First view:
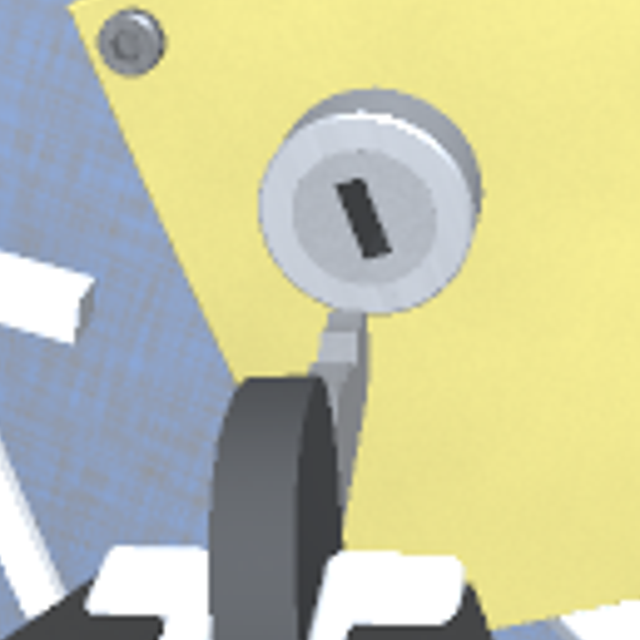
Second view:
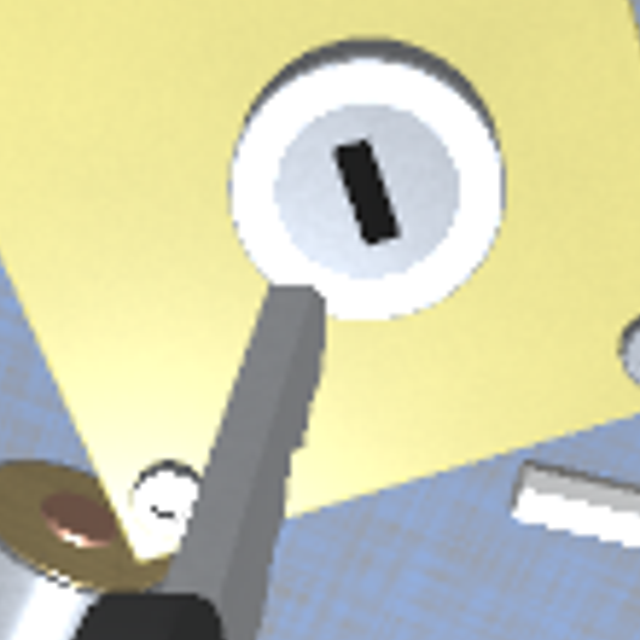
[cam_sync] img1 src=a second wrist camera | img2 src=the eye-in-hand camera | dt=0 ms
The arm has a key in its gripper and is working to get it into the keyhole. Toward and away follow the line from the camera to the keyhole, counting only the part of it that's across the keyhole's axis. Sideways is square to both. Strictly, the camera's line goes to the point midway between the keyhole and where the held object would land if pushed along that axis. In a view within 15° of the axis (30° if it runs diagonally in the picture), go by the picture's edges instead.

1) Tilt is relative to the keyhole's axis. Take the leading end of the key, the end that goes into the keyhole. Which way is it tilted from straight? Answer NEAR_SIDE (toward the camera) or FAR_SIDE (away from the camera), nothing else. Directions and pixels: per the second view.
NEAR_SIDE
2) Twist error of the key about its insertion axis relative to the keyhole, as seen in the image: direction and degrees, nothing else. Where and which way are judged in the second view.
clockwise 17°
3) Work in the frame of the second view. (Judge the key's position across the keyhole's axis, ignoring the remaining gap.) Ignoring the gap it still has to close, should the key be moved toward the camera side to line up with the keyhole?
Yes
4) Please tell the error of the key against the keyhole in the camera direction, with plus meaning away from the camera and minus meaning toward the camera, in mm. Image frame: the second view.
+1.3 mm
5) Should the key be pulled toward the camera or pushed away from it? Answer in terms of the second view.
pulled
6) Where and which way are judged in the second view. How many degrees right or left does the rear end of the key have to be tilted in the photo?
5° right.
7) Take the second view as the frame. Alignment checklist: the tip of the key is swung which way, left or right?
right
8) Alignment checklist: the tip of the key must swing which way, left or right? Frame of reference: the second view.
left
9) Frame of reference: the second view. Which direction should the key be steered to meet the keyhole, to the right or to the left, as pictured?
It should be steered to the right.
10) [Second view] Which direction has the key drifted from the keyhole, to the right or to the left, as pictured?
It has drifted to the left.
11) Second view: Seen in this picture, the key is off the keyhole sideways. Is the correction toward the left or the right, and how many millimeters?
Toward the right, 3.3 mm
